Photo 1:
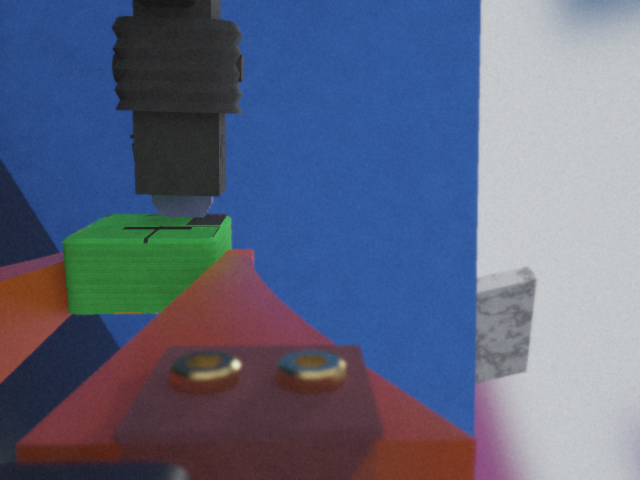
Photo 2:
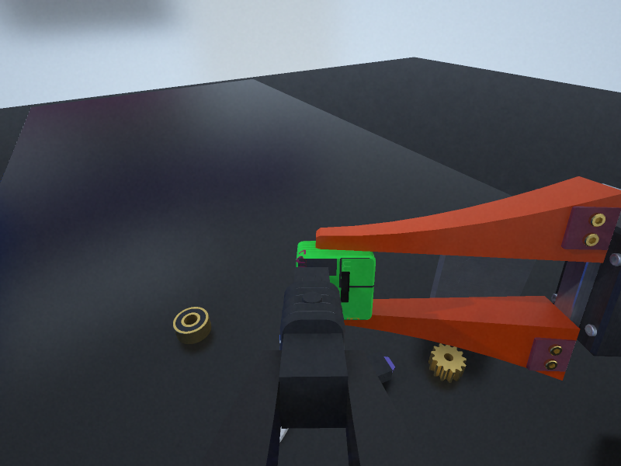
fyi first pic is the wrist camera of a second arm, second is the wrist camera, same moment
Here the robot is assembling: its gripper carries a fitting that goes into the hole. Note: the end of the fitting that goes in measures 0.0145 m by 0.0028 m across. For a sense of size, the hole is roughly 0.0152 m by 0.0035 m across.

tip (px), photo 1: [183, 216]
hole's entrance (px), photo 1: [157, 228]
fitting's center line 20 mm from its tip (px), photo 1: [181, 134]
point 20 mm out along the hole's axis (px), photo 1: [153, 137]
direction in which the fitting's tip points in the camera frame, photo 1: [-0.03, 0.98, 0.22]
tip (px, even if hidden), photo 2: [311, 281]
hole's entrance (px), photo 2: [345, 287]
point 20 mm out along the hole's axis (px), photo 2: [349, 315]
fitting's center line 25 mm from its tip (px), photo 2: [312, 316]
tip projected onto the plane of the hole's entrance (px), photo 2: [311, 281]
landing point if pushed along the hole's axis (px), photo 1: [183, 217]
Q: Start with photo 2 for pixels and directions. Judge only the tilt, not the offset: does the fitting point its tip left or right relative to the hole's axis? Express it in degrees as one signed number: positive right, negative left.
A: -1
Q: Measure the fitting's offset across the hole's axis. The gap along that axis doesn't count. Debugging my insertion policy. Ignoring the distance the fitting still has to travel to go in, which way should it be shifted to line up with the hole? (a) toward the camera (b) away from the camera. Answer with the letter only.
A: b
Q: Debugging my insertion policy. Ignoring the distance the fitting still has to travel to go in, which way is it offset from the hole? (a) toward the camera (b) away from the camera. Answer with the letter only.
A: a
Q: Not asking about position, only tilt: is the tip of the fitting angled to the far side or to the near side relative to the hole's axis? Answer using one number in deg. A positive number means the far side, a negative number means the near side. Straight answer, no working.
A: 1
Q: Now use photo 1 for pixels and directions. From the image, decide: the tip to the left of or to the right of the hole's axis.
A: right
